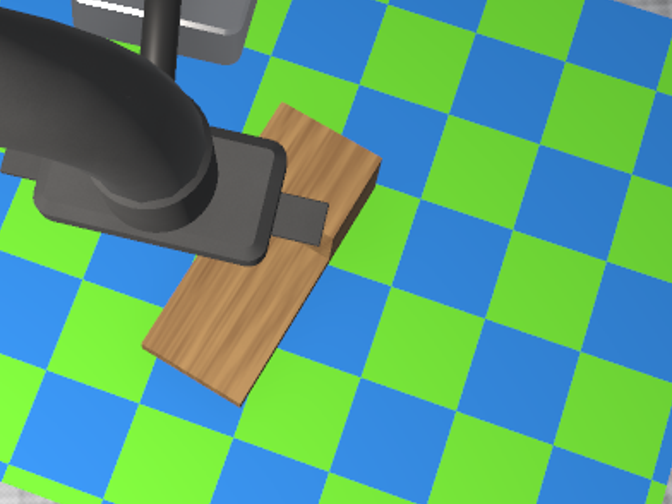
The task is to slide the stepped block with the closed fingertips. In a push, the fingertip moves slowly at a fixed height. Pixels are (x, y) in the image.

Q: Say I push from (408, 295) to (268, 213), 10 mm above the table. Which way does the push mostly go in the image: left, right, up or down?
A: left

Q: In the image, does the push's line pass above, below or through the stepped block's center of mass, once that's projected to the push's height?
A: Through it

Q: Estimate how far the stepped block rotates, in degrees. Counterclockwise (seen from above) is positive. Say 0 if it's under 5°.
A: 0
